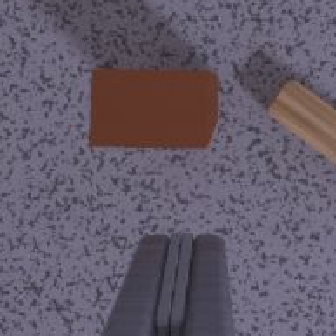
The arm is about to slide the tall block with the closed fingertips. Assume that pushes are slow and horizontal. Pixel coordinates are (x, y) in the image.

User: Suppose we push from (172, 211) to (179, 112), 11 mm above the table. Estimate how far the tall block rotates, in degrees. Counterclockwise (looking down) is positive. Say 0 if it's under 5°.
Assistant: 0
